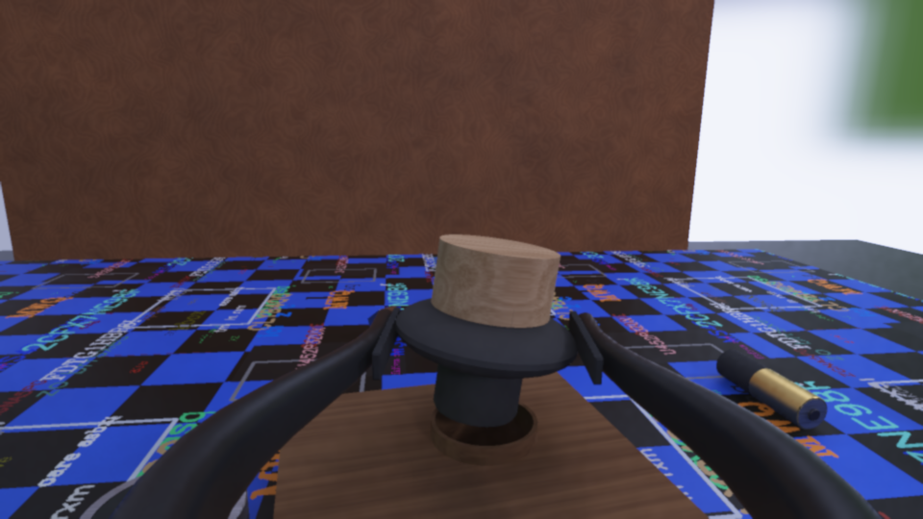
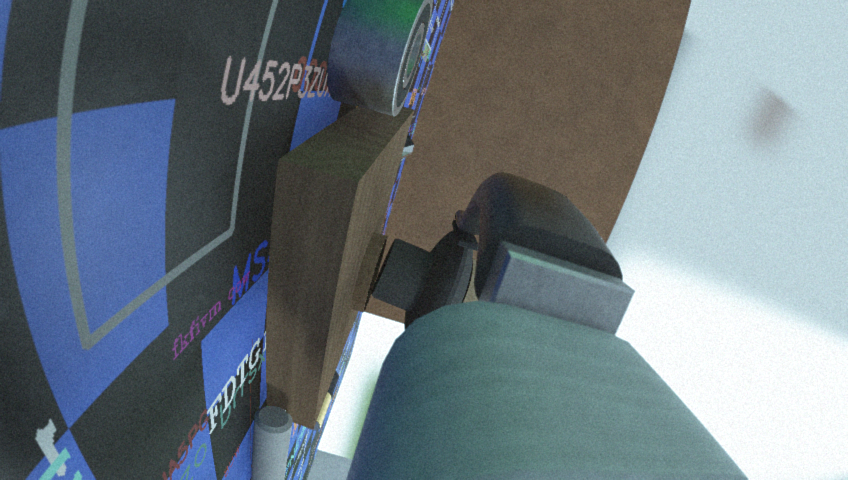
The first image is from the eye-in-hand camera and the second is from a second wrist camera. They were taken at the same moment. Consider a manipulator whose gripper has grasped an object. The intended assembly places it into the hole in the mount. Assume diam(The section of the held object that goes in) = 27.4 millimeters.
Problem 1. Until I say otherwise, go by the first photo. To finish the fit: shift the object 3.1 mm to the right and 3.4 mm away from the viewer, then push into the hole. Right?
No. That move goes the wrong way. Tilt the object's rear end 7 deg to the left and 4 deg toward the viewer, pivoting on its tip. Shift the object 3.1 mm to the right and 3.4 mm toward the viewer. Then push it straight in.
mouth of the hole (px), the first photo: (484,418)
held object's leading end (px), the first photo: (474,407)
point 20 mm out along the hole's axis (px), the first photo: (485,359)
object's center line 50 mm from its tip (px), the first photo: (498,256)
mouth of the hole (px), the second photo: (375,274)
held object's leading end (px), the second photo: (383,266)
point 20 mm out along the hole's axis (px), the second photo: (421,288)
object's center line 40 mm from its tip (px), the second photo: (466,301)
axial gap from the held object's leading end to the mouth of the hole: 2.0 mm
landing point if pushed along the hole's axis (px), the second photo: (378,265)
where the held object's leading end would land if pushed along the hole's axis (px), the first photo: (474,412)
